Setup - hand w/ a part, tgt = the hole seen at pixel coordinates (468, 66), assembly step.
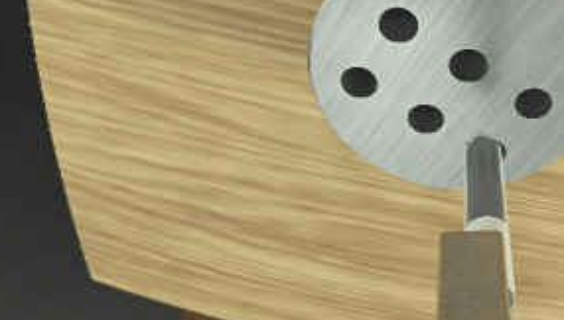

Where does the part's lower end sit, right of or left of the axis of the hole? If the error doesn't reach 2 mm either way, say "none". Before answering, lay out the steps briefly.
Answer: Tip at x=481, y=132, hole at x=468, y=66
Gap along the axis ≈ 10.4 mm
Pushed straight in, it lands at x=481, y=110
Its miss has a component of 15.1 px right
Scale that way ≈ 3.47 px/mm
Offset = 15.1 / 3.47 = 4.4 mm
Final answer: Right

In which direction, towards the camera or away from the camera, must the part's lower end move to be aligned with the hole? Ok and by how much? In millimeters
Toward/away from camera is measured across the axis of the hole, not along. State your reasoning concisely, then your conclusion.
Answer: Tip at x=481, y=132, hole at x=468, y=66
Gap along the axis ≈ 10.4 mm
Pushed straight in, it lands at x=481, y=110
Its miss has a component of 43.8 px away from the camera
Scale that way ≈ 2.87 px/mm
Offset = 43.8 / 2.87 = 15.3 mm
Final answer: 15.3 mm towards

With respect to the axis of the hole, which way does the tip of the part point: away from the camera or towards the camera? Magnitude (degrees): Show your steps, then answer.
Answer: Tip at x=481, y=132
30 mm back along its center line: x=485, y=203
If it were straight, that would be at x=479, y=208
The difference has a component of 5.5 px towards the camera
At about 2.88 px/mm, that's 5.5 / 2.88 = 1.9 mm
Its tail end leans asin(1.9 / 30) = 4° that way, so its tip points away from the camera
Final answer: 4° away

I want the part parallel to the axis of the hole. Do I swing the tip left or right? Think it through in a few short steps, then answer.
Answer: Tip at x=481, y=132
30 mm back along its center line: x=485, y=203
If it were straight, that would be at x=479, y=208
The difference has a component of 5.5 px right
At about 4.12 px/mm, that's 5.5 / 4.12 = 1.3 mm
Its tail end leans asin(1.3 / 30) = 2° that way, so its tip points left
Final answer: Right
